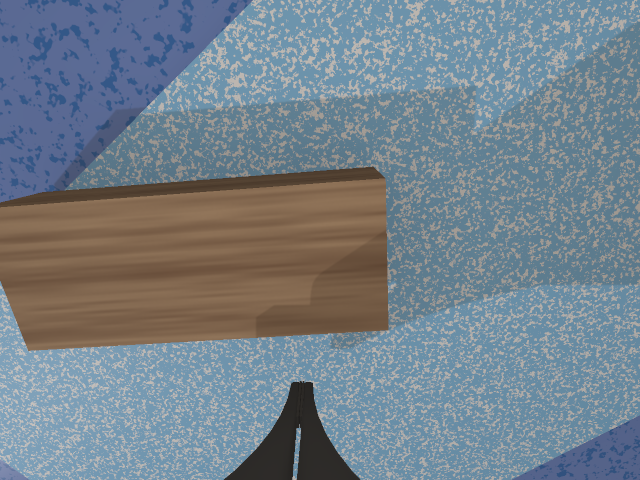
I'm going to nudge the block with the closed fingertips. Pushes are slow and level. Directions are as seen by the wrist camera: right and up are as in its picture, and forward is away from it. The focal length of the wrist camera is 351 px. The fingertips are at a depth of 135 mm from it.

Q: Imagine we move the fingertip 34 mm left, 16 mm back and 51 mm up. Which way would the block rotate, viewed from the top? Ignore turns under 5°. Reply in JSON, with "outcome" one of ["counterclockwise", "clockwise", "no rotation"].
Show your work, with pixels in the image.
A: The push goes from (302, 386) to (199, 256).
In the image, it goes mostly up.
The center of mass is at (204, 256).
The push's line passes through the center of mass.
Pushing up, through the center of mass, slides it with almost no turn.
Answer: {"outcome": "no rotation"}
